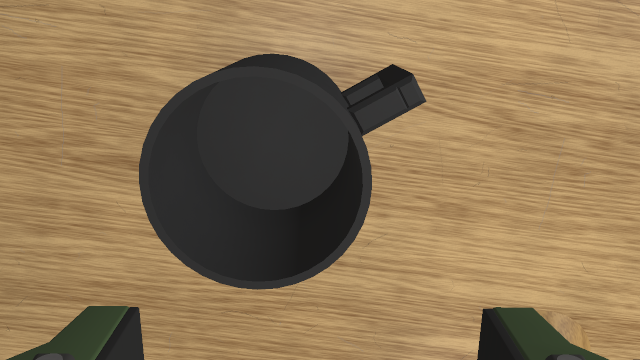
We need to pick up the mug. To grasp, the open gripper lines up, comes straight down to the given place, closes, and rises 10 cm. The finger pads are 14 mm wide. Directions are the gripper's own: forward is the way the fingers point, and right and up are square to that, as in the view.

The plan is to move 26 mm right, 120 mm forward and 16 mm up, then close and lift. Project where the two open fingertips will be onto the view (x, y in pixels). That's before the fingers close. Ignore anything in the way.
(288, 142) and (457, 143)

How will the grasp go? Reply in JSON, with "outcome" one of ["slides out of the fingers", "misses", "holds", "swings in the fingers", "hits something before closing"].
{"outcome": "holds"}
